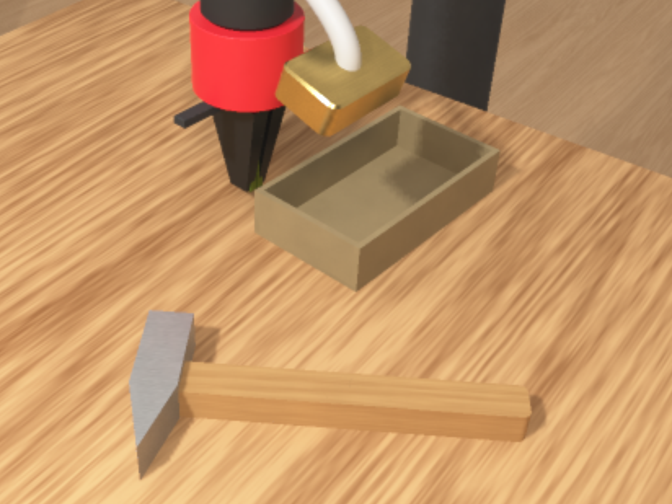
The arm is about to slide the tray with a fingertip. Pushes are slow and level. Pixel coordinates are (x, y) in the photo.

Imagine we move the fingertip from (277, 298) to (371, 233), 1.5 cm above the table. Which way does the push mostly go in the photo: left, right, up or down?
right

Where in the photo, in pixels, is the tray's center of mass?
(379, 197)

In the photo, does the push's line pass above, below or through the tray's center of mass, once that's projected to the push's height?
Below it

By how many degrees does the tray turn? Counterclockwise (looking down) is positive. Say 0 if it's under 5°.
6
